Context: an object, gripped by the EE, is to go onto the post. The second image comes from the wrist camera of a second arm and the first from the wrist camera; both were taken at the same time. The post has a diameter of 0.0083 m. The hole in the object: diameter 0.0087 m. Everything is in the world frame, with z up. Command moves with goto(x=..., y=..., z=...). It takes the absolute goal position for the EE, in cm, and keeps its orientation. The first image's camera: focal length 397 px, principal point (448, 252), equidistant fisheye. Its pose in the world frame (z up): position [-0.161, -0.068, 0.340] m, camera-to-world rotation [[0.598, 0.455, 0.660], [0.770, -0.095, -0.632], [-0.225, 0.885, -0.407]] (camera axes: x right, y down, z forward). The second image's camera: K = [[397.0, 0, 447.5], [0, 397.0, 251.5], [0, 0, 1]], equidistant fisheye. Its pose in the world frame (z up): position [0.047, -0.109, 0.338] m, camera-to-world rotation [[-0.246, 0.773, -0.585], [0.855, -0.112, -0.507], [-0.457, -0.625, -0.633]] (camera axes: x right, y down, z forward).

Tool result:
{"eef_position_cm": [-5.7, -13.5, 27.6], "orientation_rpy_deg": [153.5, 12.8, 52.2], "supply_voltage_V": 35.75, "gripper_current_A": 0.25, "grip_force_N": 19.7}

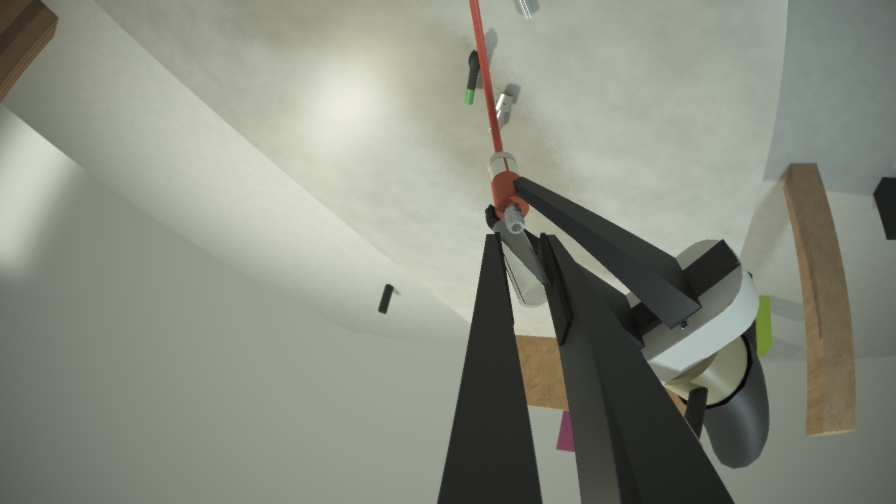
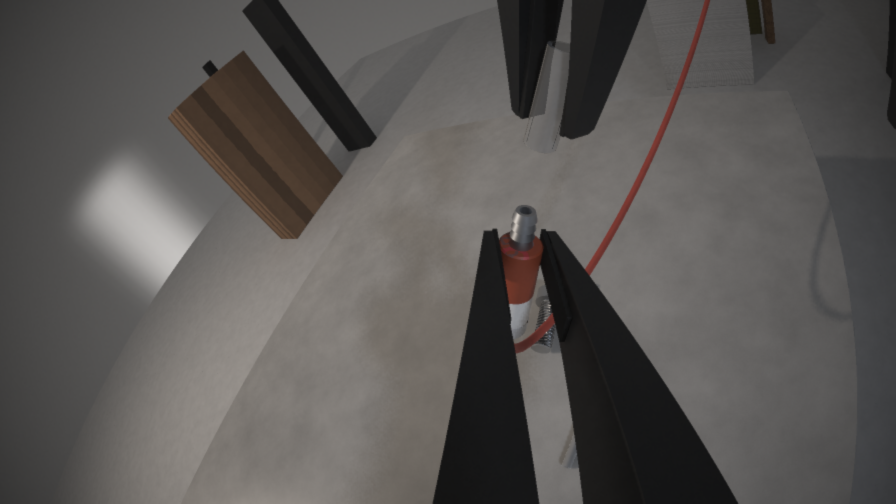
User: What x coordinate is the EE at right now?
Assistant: -5.7

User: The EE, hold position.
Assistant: goto(x=-5.7, y=-13.5, z=27.6)
